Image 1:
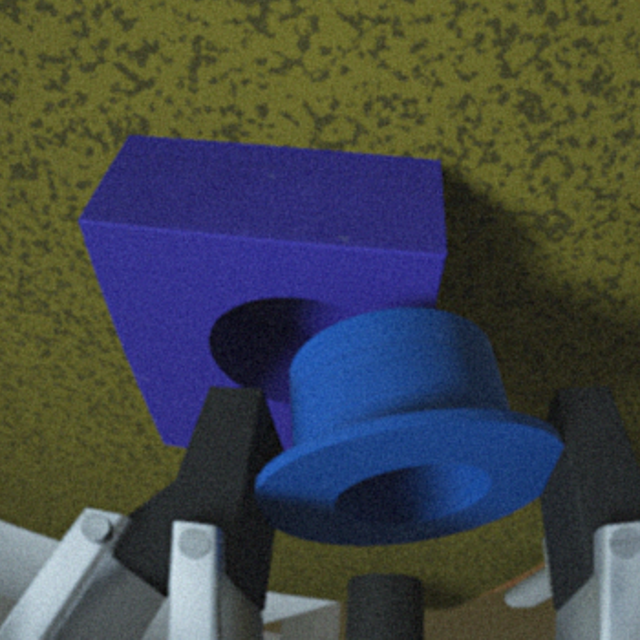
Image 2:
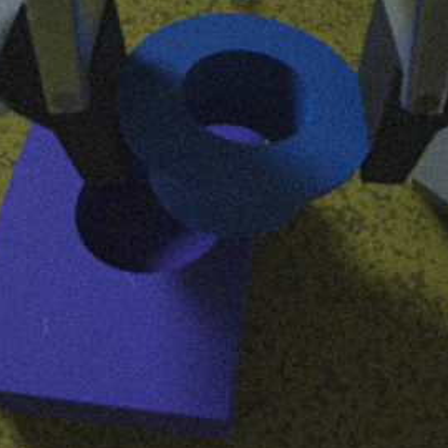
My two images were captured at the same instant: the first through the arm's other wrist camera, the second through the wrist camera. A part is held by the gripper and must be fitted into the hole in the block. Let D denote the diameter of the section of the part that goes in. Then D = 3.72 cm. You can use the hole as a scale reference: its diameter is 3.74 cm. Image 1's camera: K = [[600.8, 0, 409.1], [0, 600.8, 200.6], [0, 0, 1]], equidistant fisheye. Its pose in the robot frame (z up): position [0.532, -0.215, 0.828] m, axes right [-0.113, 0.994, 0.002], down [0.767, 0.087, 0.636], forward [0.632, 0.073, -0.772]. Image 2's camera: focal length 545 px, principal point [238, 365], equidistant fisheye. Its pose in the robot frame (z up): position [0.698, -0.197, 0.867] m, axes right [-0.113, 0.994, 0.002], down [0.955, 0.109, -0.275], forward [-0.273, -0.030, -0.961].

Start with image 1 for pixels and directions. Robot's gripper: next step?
Swing the part's tail end 9.0° left, pivoting on its leading end. Shift the part 17.5 mm left and 7.5 mm to the far side. Then push it straight in.
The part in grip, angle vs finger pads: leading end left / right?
Left
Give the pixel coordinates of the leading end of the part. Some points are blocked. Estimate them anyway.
[392, 373]
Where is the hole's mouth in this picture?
[300, 359]
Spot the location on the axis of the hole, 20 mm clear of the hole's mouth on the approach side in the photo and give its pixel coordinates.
[288, 448]
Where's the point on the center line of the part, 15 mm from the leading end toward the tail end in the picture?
[404, 445]
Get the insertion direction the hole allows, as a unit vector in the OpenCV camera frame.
[0.00, -0.64, 0.77]
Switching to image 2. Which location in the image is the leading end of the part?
[229, 166]
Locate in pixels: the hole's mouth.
[151, 202]
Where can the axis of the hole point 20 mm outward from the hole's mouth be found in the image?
[138, 150]
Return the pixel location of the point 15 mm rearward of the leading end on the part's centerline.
[240, 125]
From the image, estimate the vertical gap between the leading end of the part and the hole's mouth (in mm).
6.5
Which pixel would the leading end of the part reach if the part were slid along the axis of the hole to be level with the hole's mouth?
[230, 183]
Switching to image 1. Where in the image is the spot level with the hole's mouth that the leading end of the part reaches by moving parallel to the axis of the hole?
[392, 344]
